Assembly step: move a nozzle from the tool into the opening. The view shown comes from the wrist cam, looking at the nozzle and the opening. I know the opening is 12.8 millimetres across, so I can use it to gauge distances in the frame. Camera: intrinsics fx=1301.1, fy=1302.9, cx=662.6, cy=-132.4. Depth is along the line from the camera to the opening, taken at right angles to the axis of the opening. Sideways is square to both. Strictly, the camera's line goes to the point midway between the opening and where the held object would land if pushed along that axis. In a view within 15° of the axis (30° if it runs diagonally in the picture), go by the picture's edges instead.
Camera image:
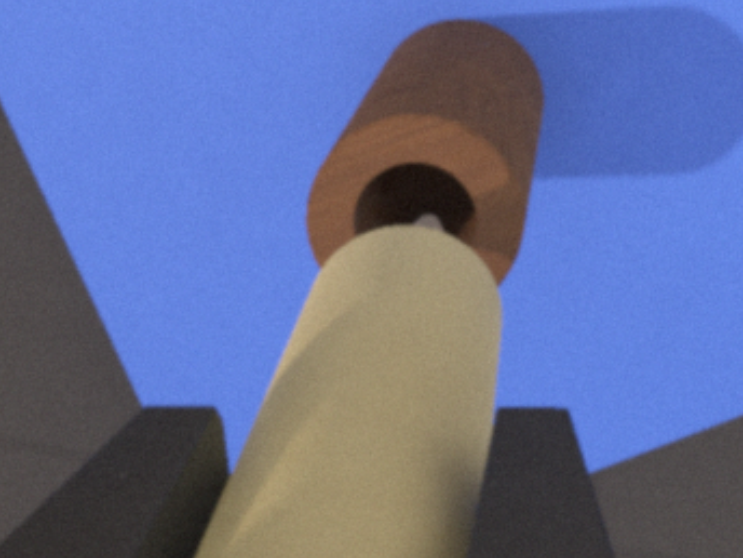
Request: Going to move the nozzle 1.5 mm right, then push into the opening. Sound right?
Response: Not yet. That move goes the wrong way. Shift the nozzle 1.5 mm left. Then slide it straight in.
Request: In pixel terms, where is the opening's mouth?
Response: (415, 221)
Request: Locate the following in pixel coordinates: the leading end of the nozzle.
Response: (428, 225)
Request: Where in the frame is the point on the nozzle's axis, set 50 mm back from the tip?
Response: (351, 525)
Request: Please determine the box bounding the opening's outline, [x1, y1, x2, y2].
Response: [353, 162, 476, 279]
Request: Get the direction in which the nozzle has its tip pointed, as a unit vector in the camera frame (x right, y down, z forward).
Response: [-0.08, -0.12, 0.99]
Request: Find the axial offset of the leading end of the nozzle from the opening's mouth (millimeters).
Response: 0.2 mm
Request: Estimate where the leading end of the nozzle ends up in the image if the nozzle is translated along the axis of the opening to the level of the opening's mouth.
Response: (429, 224)
